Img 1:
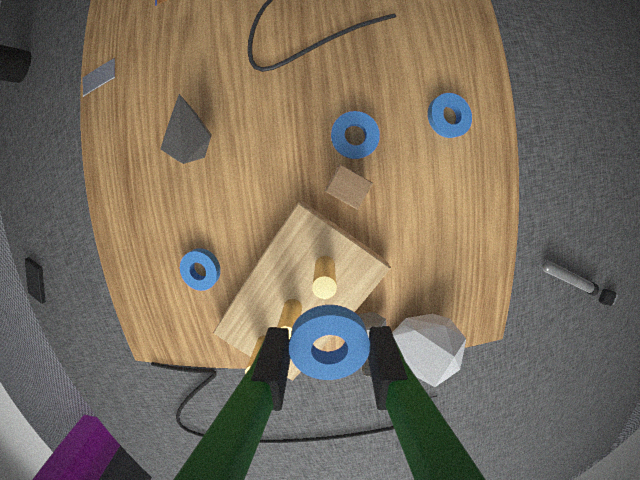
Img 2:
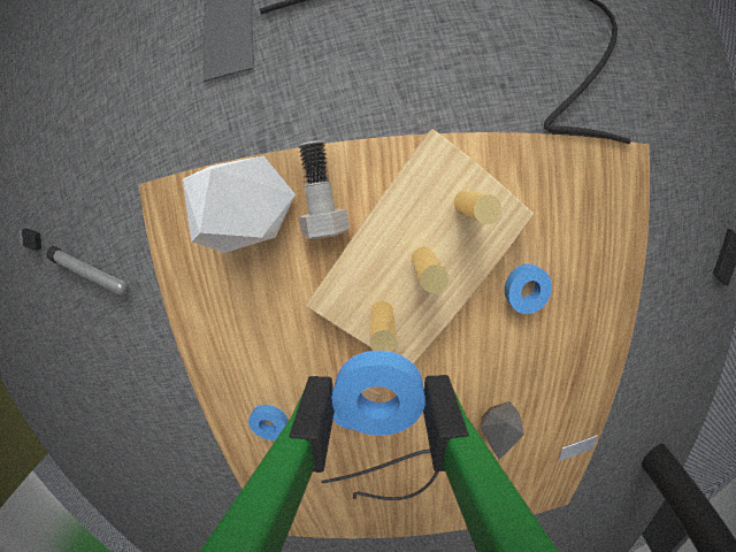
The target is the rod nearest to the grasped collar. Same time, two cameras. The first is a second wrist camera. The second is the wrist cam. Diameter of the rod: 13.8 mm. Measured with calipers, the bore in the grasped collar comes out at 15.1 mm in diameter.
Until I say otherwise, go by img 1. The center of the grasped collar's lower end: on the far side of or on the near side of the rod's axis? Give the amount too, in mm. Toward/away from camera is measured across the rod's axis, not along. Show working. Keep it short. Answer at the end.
Img 1: leading end at (328, 337), rod at (324, 287)
Img 2: leading end at (379, 387), rod at (383, 342)
Let g be the gap along the axis, d the offset away from img 1's camera, and s the offset to the right in img 1
s ≈ 2.3 mm
In img 1 it looks 21.7 mm out along the axis: 0.4 g + 0.91 d - 0.02 s = 21.7
In img 2 it looks 17.0 mm out along the axis: 0.48 g - 0.87 d - 0.05 s = 17.0
Solving: g = 44.0 mm, d = 4.6 mm
Final answer: 4.6 mm to the far side
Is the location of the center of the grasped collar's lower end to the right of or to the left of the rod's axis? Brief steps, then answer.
Leading end at (328, 337), rod at (324, 287)
Gap along the axis ≈ 43.5 mm
Pushed straight on, it lands at (328, 295)
Its miss has a component of 4.1 px right
Scale that way ≈ 1.76 px/mm
Offset = 4.1 / 1.76 = 2.3 mm
Final answer: Right
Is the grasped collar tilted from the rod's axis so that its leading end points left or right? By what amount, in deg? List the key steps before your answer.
Leading end at (328, 337)
10 mm back along its center line: (329, 350)
If it were straight, that would be at (328, 351)
The difference has a component of 1.1 px right
At about 2.49 px/mm, that's 1.1 / 2.49 = 0.4 mm
Its rear end leans asin(0.4 / 10) = 2° that way, so its leading end points left
Final answer: 2° left
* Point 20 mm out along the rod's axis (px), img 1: (324, 303)
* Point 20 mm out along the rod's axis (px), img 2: (384, 364)
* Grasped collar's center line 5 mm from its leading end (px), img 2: (378, 395)
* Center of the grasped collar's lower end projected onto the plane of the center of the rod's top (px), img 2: (378, 334)
